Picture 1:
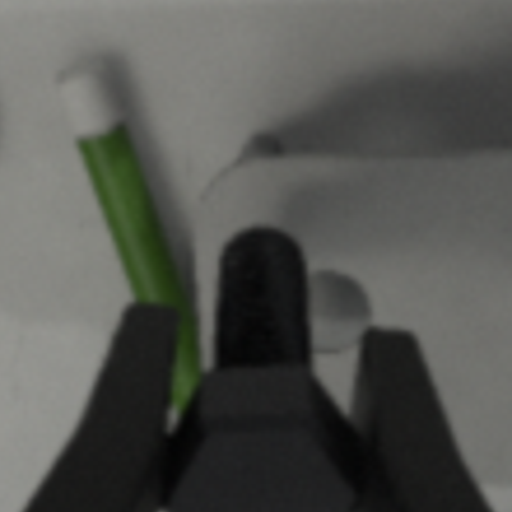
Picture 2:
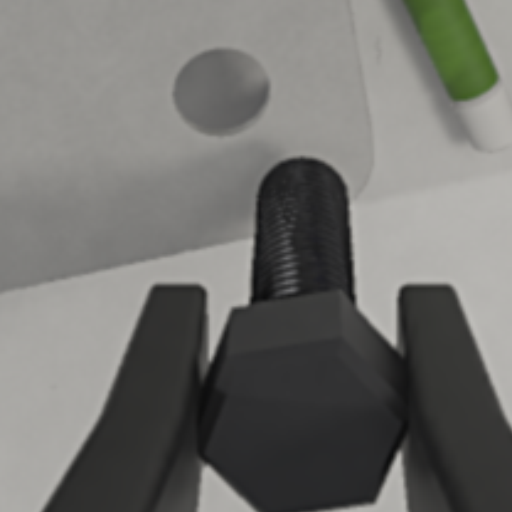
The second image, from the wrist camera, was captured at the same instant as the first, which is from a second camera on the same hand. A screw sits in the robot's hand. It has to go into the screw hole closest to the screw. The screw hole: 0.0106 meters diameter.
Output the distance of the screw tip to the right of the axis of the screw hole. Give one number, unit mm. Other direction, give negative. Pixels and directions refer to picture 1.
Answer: -8.5
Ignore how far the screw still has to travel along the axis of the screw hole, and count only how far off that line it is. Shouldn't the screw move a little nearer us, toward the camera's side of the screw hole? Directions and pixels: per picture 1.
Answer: No
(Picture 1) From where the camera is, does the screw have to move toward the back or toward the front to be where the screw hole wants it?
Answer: back
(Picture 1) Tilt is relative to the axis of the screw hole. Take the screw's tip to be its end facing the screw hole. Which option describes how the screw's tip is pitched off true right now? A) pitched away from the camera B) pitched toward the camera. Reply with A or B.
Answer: B
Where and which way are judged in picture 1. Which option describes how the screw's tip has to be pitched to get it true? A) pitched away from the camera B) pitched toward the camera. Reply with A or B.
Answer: A
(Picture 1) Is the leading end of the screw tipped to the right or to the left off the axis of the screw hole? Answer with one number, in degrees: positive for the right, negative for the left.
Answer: -7.9
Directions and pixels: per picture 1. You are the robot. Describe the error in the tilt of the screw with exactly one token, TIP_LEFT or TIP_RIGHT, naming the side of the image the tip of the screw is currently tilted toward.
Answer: TIP_LEFT
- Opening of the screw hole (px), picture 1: (326, 312)
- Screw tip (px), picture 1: (262, 264)
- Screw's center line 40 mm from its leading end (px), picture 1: (261, 468)
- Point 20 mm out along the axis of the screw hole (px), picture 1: (312, 380)
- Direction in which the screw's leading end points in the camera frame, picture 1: [0.00, -0.38, 0.92]
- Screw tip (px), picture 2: (302, 197)
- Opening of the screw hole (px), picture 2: (222, 93)
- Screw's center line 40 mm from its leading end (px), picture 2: (302, 403)
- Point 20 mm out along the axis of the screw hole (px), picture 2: (238, 185)
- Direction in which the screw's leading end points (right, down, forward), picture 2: [0.00, -0.38, 0.92]
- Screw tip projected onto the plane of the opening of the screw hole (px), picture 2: (292, 155)
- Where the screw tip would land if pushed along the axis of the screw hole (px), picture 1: (271, 238)
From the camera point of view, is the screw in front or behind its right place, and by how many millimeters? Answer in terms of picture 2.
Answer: Behind, 9.3 mm
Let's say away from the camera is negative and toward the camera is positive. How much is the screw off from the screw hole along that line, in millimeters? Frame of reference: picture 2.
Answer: -9.3 mm
